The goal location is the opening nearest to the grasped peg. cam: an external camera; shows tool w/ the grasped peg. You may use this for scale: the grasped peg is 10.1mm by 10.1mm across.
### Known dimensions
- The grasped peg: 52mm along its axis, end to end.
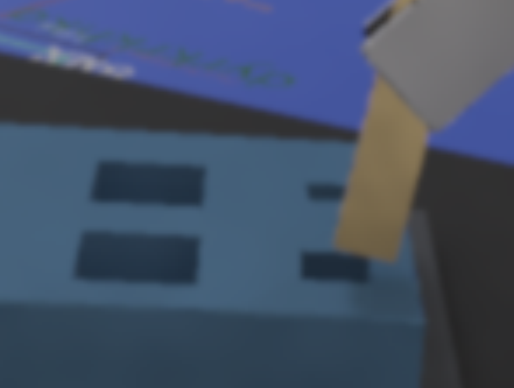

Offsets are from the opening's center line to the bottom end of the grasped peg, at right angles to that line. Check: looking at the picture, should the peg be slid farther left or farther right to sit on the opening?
Farther left
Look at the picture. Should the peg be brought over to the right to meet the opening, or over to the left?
left
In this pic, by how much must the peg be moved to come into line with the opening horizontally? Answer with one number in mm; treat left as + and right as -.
+4.4 mm
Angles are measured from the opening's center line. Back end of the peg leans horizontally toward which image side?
Right
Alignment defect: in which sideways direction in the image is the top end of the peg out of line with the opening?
Right
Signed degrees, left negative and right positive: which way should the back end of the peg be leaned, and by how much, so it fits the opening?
-9°
